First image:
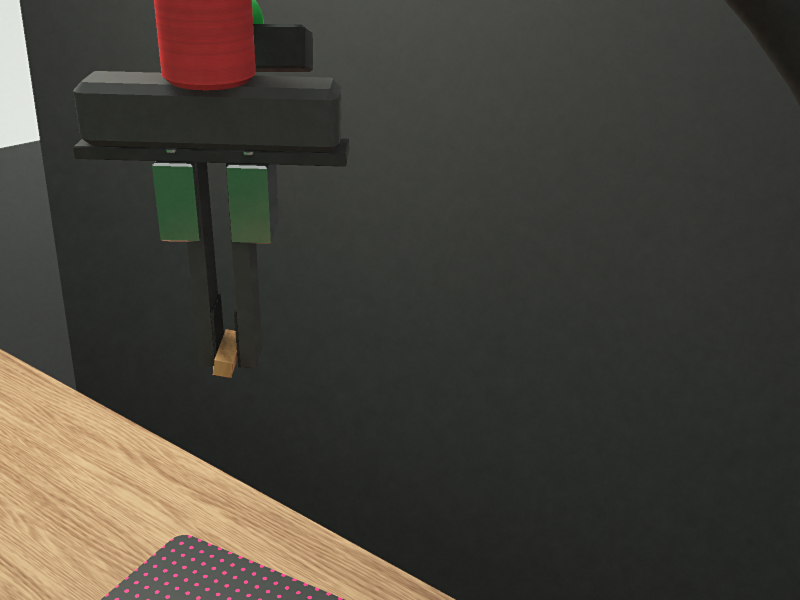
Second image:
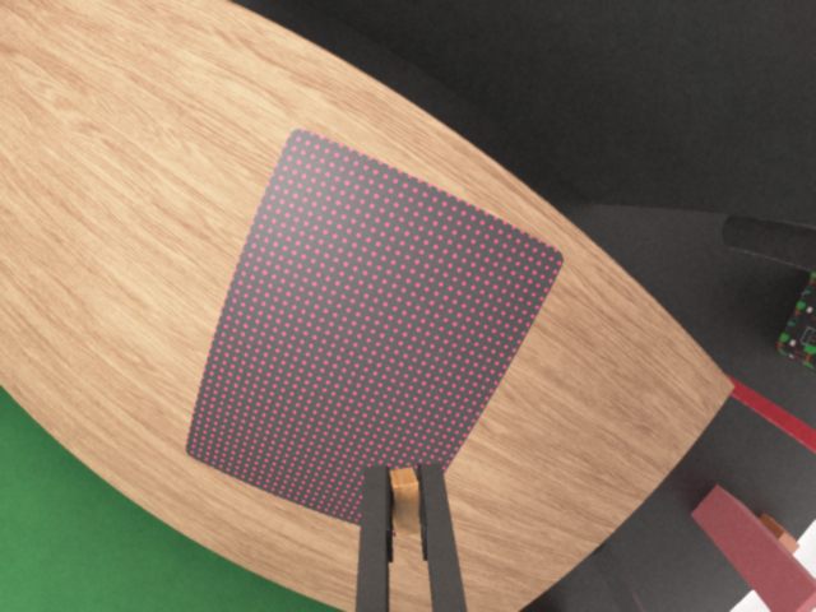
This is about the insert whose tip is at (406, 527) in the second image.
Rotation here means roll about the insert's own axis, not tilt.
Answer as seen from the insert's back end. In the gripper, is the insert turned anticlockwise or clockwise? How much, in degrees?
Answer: Anticlockwise, 10°

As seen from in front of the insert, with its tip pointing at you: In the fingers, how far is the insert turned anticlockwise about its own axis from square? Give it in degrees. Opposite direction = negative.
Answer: -10

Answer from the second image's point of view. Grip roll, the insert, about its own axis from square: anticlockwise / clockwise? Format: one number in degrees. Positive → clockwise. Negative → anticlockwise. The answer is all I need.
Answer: -10

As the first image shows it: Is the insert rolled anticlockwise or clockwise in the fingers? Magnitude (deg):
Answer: Clockwise, 10°
